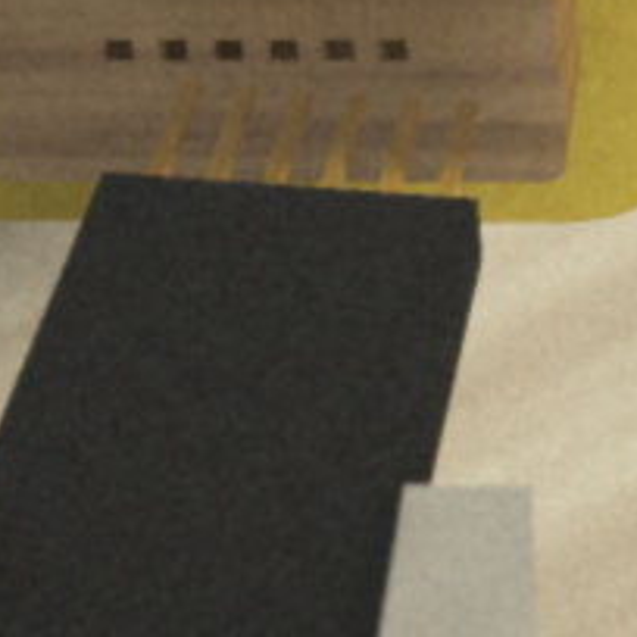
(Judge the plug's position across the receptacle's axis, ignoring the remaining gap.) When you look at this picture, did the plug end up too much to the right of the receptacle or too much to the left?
right
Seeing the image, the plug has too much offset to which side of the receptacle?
The right
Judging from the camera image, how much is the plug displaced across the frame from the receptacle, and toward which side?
4 mm toward the right
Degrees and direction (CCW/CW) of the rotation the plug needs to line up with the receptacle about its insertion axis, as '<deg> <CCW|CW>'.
2.0 CCW
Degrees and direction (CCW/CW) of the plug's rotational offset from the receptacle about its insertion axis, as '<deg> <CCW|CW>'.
2.0 CW
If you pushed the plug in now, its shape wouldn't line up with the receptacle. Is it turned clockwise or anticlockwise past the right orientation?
It's turned clockwise past it.
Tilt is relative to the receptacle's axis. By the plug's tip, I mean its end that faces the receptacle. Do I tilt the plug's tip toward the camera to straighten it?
No.
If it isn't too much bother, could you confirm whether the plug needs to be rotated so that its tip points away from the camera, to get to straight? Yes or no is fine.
Yes
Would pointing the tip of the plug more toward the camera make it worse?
Yes
